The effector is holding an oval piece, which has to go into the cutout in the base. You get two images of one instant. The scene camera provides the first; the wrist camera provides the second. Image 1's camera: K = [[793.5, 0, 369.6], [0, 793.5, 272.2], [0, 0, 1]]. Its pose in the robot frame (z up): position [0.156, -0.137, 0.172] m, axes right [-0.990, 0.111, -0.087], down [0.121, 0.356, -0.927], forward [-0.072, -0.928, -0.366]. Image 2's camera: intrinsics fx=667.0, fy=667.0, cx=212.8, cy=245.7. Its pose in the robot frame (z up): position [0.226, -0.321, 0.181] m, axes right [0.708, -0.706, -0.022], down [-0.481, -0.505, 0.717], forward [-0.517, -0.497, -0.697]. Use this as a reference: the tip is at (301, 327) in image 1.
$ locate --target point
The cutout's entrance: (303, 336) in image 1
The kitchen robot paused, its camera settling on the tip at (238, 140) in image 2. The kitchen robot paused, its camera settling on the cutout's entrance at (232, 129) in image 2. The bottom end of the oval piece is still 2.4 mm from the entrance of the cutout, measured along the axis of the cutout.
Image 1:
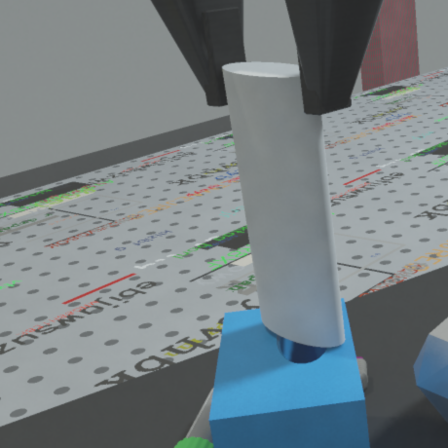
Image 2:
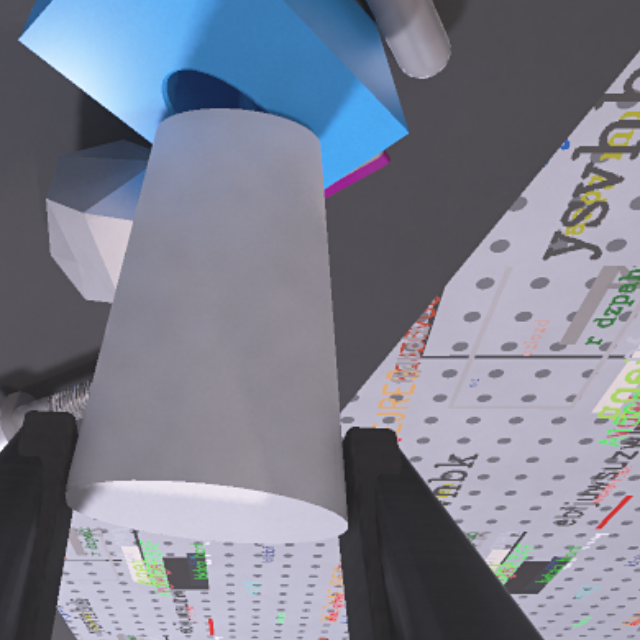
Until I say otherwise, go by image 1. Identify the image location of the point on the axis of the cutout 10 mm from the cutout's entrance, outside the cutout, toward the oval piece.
(299, 310)

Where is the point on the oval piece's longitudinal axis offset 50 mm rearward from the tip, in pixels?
(284, 193)

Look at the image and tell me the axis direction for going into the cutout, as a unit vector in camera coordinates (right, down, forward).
[0.09, 0.93, 0.37]

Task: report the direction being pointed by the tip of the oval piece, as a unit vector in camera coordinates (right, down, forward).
[0.08, 0.90, 0.44]

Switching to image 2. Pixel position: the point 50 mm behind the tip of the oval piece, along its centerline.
(224, 297)

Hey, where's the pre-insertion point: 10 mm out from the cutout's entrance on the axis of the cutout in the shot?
(231, 155)

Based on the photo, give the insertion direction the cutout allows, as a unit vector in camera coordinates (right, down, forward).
[0.02, -0.72, 0.70]

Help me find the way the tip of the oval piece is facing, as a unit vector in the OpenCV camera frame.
[0.08, -0.68, 0.73]

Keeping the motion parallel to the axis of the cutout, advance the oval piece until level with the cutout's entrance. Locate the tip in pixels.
(238, 133)

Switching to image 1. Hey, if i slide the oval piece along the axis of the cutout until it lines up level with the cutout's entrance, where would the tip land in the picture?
(302, 334)

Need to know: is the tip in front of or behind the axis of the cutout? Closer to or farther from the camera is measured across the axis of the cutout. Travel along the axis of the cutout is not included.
behind

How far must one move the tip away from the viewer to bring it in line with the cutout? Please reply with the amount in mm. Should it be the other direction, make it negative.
-2.0

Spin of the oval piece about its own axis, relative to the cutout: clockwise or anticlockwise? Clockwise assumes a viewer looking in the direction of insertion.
anticlockwise

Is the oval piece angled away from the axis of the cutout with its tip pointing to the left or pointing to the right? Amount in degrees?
0.0°

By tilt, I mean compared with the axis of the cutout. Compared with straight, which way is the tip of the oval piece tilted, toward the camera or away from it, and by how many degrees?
Away from the camera, 4.4°

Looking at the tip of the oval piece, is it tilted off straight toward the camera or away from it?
Away

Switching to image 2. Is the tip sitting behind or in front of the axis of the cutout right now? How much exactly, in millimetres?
behind, 1.3 mm

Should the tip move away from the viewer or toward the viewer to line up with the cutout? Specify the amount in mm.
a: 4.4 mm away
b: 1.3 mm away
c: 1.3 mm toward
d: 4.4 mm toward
c
